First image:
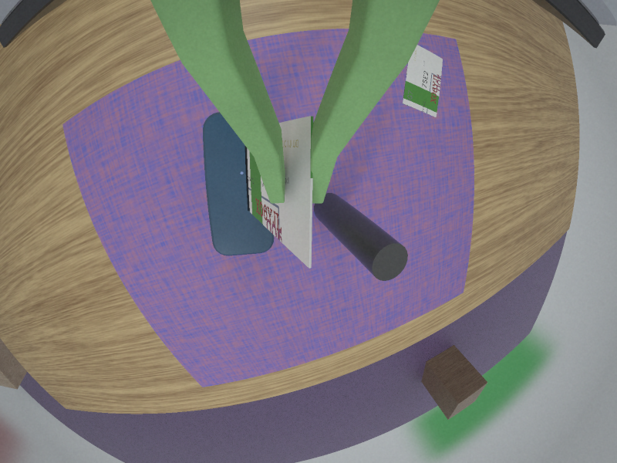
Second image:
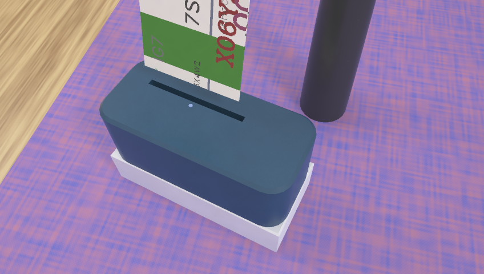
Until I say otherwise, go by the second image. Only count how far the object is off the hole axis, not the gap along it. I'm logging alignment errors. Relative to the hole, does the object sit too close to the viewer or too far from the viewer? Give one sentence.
It sits too far from the viewer.
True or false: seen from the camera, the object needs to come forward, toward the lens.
True
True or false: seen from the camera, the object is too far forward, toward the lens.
False
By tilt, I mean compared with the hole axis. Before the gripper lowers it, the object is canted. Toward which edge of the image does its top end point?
Right
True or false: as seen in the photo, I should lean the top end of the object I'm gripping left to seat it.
True
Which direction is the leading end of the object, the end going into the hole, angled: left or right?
left
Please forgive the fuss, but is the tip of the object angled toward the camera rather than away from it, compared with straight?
Yes
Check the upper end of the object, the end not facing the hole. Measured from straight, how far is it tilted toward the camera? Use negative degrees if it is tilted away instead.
-11.6°
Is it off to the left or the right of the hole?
left
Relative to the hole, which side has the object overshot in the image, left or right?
Left
